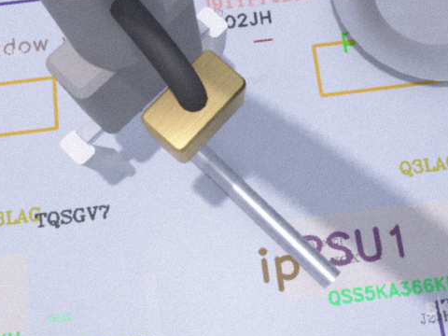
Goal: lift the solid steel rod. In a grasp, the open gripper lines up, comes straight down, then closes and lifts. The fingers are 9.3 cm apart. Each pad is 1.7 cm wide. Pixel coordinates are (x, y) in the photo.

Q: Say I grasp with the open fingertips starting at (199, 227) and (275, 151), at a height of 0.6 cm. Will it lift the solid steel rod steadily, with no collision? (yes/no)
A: yes
